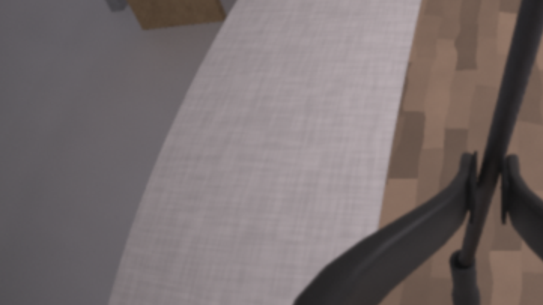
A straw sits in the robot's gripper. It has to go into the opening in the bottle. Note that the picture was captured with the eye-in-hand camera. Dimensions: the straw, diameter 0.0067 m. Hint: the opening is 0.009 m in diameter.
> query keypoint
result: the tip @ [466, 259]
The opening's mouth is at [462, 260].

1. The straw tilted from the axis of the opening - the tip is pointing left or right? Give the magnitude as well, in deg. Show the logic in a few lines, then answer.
Tip at [466, 259]
50 mm back along its center line: [481, 204]
If it were straight, that would be at [462, 205]
The difference has a component of 18.7 px right
At about 2.81 px/mm, that's 18.7 / 2.81 = 6.7 mm
Its back end leans asin(6.7 / 50) = 8° that way, so its tip points left
Final answer: 8° left

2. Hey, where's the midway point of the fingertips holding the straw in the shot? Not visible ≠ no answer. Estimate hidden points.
[489, 169]

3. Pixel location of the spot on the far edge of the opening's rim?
[461, 251]

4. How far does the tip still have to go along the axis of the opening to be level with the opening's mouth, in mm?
2.4 mm

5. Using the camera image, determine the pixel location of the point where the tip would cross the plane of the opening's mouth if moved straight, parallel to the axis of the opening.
[466, 261]
